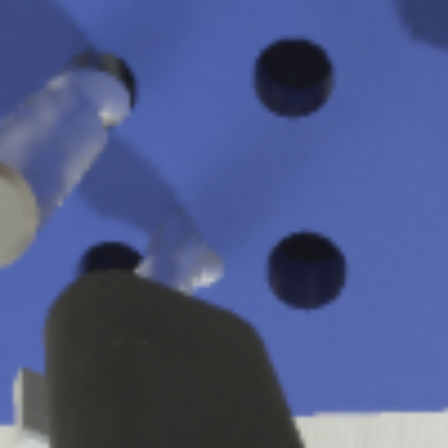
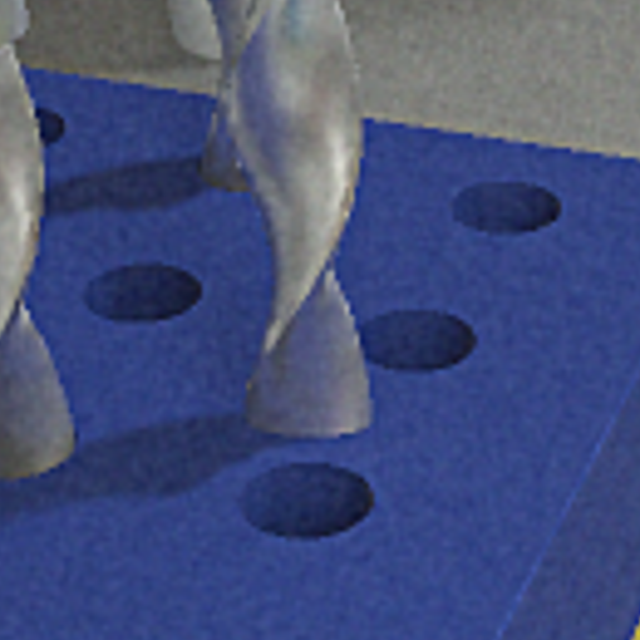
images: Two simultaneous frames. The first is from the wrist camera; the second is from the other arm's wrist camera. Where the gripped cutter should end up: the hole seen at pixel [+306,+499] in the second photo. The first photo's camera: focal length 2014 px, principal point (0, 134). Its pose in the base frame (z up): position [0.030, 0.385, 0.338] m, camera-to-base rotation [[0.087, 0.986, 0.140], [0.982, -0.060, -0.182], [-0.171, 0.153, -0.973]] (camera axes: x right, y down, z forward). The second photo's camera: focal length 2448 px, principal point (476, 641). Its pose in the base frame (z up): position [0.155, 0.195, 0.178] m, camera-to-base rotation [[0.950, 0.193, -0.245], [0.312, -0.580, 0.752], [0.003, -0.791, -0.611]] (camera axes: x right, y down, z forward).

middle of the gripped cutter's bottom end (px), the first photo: (189, 247)
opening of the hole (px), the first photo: (112, 280)
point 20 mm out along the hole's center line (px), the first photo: (94, 314)
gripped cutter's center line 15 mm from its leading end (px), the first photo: (179, 271)
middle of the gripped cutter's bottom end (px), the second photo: (308, 420)
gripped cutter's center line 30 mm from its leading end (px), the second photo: (293, 95)
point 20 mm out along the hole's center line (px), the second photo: (296, 284)
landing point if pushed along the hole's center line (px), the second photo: (308, 422)
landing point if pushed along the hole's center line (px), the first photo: (189, 247)

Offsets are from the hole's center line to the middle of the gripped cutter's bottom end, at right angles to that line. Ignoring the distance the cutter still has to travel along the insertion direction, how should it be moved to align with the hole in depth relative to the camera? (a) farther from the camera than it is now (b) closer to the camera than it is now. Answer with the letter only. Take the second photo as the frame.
b

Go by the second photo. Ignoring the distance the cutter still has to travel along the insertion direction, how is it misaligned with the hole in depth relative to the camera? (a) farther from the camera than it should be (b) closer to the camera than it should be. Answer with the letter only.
a

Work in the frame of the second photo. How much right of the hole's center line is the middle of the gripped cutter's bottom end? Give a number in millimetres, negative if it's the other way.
0

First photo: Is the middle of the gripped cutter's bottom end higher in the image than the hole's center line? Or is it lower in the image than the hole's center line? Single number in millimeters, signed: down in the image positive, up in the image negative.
-5
